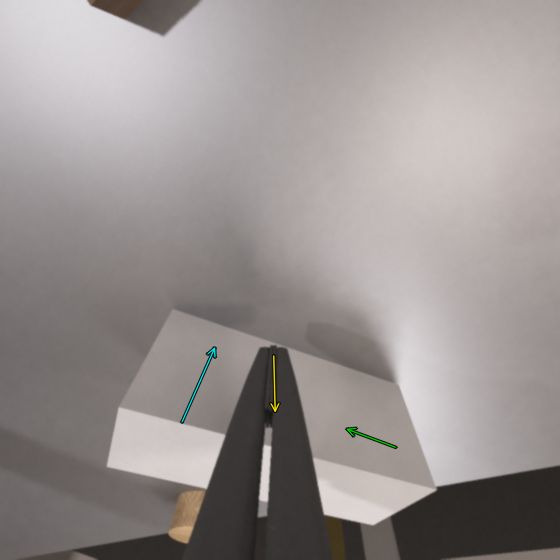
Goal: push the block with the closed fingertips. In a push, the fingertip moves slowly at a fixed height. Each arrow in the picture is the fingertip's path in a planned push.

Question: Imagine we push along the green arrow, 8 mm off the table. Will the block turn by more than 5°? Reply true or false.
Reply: false
